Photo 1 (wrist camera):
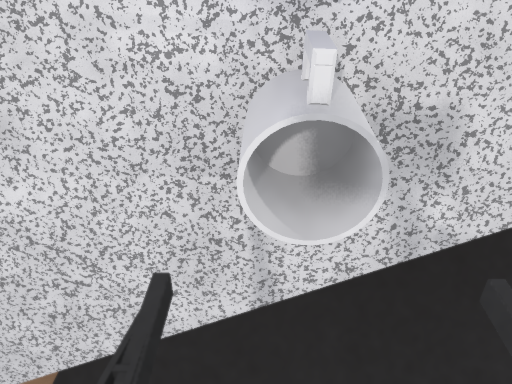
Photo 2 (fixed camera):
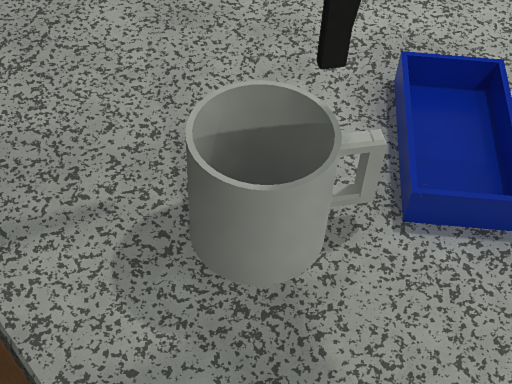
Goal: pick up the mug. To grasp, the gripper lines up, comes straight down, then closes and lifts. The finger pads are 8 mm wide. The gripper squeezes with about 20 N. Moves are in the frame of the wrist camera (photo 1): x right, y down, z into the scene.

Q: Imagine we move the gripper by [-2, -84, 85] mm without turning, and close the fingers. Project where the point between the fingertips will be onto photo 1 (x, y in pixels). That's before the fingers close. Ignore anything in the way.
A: [296, 98]

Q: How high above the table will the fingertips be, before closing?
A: 53 mm

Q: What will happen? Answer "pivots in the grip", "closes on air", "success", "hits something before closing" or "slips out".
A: success

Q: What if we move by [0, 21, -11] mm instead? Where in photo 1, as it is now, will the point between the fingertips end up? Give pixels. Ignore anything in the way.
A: [331, 359]

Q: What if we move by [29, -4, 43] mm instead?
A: [374, 255]

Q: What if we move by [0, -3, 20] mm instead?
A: [317, 268]

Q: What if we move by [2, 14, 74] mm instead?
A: [306, 281]

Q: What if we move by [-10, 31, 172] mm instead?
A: [273, 275]

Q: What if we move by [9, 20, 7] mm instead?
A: [347, 335]

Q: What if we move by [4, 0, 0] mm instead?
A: [336, 286]

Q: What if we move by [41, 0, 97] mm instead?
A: [368, 248]
